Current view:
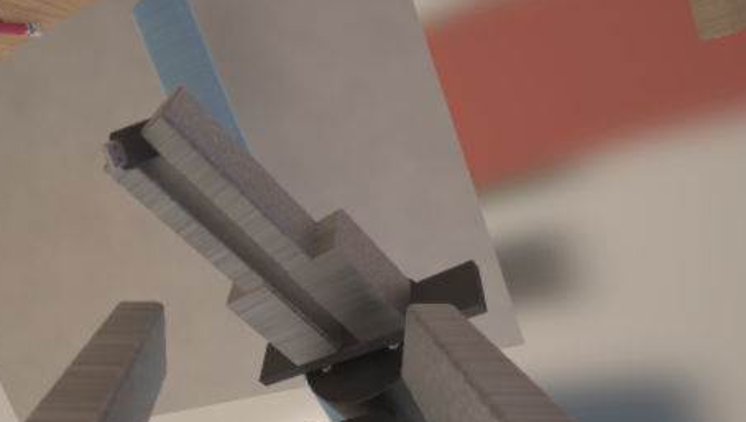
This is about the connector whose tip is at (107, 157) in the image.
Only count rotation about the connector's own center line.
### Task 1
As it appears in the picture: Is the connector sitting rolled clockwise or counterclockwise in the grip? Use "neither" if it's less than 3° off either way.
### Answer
clockwise
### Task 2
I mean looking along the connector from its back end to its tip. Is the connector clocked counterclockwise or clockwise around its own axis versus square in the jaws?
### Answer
counterclockwise
